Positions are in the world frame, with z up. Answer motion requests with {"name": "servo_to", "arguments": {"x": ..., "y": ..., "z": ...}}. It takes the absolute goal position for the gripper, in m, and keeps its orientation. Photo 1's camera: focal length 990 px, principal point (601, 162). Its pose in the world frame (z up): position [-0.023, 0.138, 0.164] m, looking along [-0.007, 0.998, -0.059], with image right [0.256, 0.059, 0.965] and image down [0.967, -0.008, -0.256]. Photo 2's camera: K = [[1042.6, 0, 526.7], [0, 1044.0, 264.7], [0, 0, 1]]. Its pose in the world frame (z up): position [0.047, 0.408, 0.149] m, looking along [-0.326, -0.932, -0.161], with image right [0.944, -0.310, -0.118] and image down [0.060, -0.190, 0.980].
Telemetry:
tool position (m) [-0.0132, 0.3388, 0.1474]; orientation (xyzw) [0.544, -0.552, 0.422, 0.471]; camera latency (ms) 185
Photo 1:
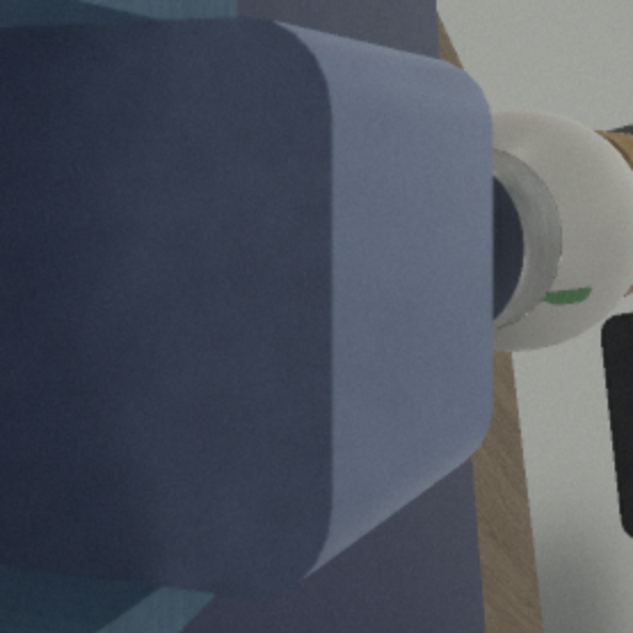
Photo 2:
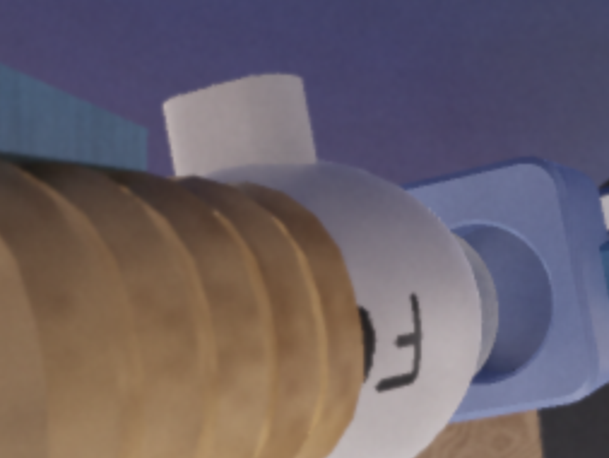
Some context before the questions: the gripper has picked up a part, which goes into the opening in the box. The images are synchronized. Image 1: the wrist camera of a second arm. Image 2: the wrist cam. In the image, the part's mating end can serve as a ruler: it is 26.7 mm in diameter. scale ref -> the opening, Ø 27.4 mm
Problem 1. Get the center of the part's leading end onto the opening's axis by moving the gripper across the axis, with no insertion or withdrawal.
{"name": "servo_to", "arguments": {"x": -0.0132, "y": 0.3388, "z": 0.1474}}
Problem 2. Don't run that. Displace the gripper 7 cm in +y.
{"name": "servo_to", "arguments": {"x": -0.0132, "y": 0.4088, "z": 0.1474}}
